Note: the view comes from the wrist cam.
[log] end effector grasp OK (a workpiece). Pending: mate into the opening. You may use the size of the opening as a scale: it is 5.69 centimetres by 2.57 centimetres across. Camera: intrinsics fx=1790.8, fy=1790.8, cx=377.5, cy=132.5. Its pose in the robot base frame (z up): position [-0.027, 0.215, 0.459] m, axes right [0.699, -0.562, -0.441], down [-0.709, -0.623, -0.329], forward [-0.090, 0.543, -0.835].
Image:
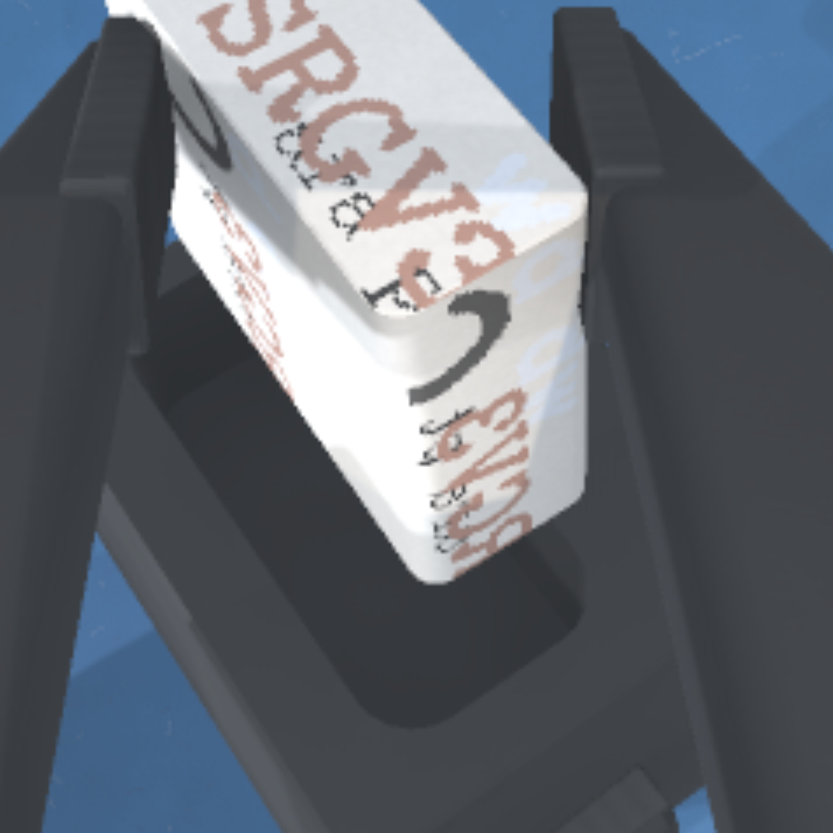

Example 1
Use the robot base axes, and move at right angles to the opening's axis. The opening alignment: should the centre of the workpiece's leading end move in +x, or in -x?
-x

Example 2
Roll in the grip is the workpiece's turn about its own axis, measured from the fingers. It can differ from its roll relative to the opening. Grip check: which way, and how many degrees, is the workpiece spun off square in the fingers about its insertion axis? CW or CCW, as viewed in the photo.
CCW 31°

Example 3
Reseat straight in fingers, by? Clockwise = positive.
+31°

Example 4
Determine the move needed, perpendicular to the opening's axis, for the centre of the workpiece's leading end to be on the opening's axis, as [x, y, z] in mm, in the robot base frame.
[-4.0, 0.4, 2.0]

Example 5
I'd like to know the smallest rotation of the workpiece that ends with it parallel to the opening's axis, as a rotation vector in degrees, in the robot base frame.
[1, 0, 0]

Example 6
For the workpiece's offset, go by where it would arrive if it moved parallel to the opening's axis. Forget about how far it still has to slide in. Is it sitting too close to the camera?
No

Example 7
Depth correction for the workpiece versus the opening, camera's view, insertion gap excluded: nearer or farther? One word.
nearer

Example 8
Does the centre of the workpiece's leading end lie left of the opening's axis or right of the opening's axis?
Right

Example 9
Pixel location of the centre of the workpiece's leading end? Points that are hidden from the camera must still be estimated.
(366, 343)

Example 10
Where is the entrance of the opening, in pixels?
(343, 456)

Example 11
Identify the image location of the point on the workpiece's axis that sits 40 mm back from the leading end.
(319, 71)

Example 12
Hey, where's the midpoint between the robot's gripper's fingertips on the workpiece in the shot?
(361, 90)

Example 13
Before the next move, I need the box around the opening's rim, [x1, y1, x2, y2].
[103, 212, 616, 757]

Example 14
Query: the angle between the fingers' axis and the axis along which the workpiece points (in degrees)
67°

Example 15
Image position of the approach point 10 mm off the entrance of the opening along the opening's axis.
(333, 408)

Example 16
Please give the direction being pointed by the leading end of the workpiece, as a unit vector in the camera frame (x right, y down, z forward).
[0.09, 0.62, 0.78]

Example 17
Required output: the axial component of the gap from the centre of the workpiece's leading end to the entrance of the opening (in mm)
18.2 mm

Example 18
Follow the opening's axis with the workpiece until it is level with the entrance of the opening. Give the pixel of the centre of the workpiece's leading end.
(381, 435)
